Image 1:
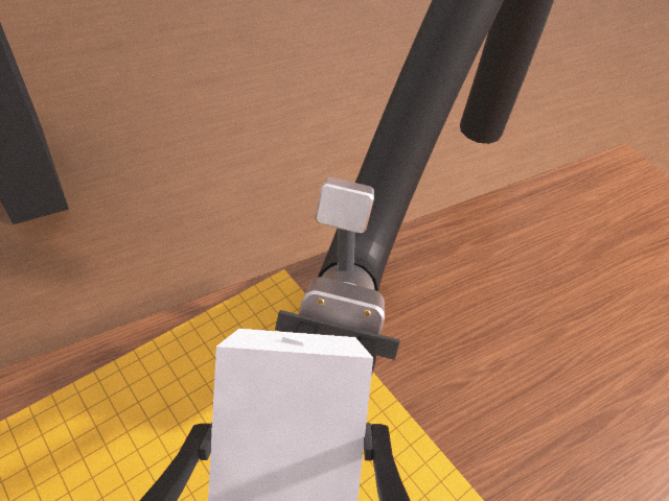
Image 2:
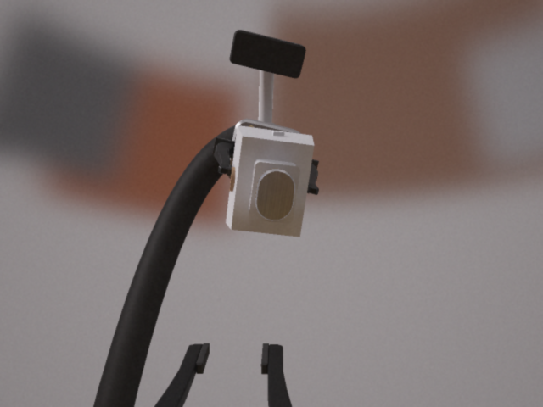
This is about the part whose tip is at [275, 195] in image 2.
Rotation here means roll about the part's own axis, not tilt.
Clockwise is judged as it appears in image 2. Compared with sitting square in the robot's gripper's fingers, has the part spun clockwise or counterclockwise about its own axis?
Counterclockwise
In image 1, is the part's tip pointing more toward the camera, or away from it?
Away
